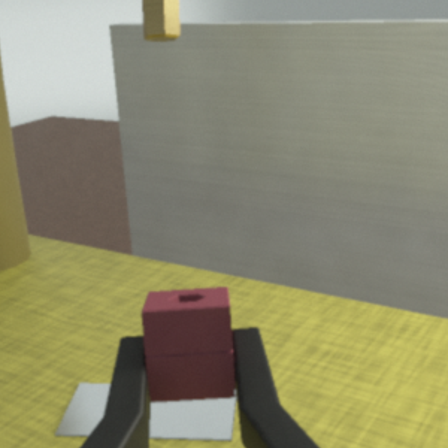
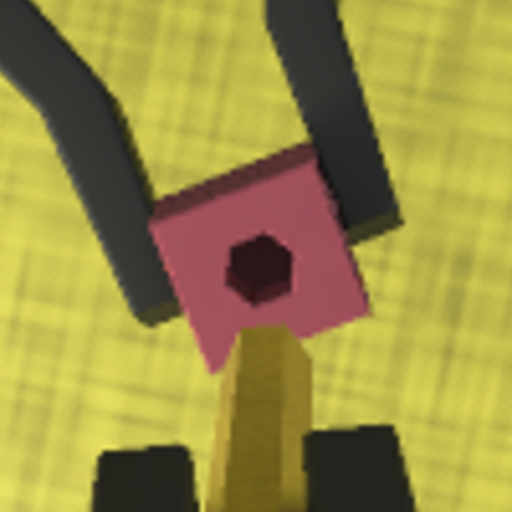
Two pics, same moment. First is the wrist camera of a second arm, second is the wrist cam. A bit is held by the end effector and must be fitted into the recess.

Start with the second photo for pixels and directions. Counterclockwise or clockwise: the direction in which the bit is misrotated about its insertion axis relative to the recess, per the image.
clockwise
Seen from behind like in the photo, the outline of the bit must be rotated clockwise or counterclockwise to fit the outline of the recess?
counterclockwise
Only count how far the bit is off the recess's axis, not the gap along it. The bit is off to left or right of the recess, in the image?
Right
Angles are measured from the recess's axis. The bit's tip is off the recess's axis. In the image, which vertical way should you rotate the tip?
Down
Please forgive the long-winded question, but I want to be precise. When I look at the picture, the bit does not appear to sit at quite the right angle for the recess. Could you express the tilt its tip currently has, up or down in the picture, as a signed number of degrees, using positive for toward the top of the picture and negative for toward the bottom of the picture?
+3°
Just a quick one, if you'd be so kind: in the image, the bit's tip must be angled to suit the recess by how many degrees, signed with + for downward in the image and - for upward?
+3°
